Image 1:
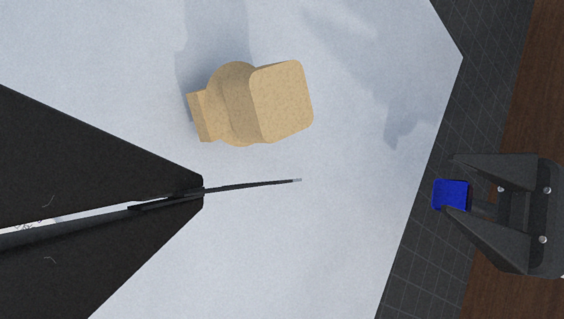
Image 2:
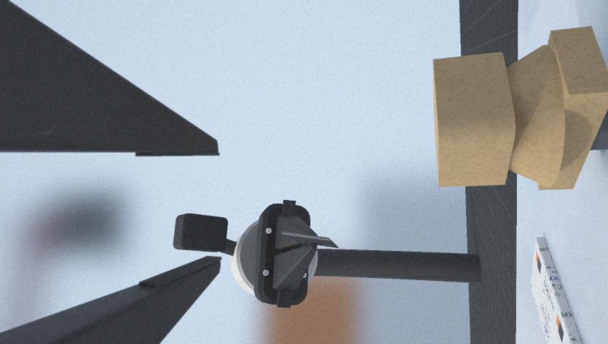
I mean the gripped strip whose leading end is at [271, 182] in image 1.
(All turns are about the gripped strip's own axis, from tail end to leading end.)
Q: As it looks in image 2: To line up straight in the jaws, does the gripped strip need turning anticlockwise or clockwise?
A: anticlockwise
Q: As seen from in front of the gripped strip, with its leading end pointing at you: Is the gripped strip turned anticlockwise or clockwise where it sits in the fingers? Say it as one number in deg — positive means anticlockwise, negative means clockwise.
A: -6
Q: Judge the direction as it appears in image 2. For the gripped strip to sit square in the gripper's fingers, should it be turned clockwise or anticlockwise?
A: anticlockwise
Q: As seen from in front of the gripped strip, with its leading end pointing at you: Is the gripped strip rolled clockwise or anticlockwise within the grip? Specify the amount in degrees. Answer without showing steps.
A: clockwise, 6 deg
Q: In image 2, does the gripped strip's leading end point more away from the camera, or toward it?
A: toward
